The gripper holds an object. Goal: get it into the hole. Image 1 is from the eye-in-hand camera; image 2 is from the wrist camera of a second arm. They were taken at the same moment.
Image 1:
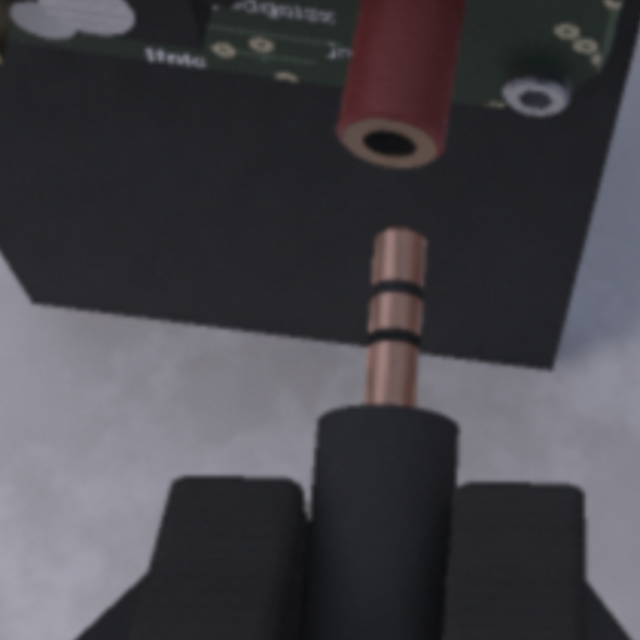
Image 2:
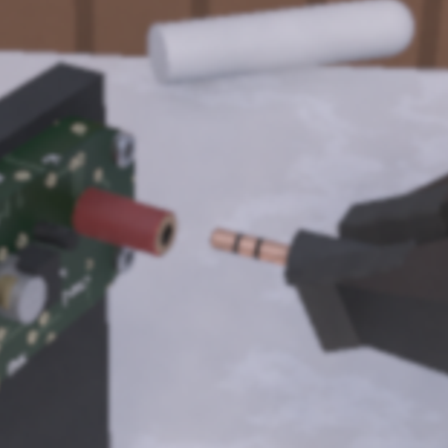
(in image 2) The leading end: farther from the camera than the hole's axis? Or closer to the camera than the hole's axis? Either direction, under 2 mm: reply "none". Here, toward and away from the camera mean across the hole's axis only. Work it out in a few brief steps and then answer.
Image 2: leading end at [212, 237], hole at [166, 234]
Image 1: leading end at [401, 233], hole at [389, 143]
Let g be the gap along the axis, d the offset away from image 2's camera, and s the offset downward in image 2
s ≈ -1.7 mm
In image 2 it looks 7.1 mm out along the axis: 0.9 g + 0.44 d = 7.1
In image 1 it looks 1.8 mm across the axis (right is positive): 0.89 d - 0.45 s = 1.8
Solving: g = 7.3 mm, d = 1.2 mm
Final answer: none
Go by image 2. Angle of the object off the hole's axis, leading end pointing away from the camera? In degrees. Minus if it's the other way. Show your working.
If it were straight, the object would be seen about 66° from end-on
It's seen about 70° from end-on
Its tail end leans 70 - 66 = 4° farther from the camera, so its leading end points closer to the camera
Final answer: -4
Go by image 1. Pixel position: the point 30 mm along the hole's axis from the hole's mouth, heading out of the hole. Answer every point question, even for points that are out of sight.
[319, 553]
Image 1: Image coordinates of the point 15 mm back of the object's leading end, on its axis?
[387, 441]
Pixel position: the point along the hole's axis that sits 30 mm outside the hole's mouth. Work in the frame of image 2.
[336, 285]
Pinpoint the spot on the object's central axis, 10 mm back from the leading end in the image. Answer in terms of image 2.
[271, 251]
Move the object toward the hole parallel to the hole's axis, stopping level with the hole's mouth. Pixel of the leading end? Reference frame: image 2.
[172, 225]
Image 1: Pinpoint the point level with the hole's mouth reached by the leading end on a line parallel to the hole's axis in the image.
[416, 142]
